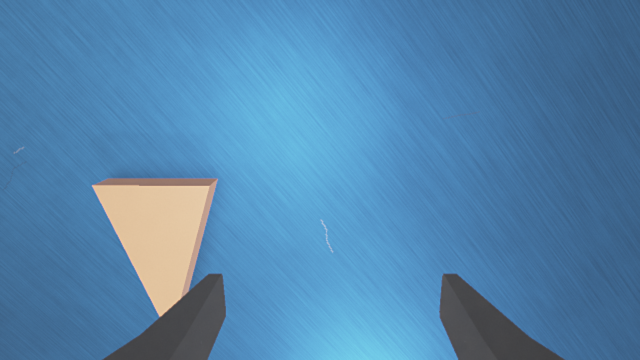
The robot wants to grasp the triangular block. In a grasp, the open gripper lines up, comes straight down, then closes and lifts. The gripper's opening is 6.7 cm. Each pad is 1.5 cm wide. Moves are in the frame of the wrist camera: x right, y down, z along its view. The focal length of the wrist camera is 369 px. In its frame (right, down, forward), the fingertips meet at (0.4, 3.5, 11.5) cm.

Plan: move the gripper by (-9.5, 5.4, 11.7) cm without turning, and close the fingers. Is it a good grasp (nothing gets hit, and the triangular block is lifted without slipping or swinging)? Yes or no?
Yes

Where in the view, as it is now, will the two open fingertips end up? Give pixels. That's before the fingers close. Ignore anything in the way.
(122, 322) and (227, 322)

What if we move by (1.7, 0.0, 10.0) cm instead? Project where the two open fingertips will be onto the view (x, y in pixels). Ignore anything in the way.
(297, 241) and (412, 240)

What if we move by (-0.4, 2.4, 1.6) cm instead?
(224, 345) and (413, 347)

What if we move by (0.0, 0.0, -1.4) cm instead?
(211, 308) and (456, 309)

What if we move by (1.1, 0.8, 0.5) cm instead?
(261, 313) and (468, 314)
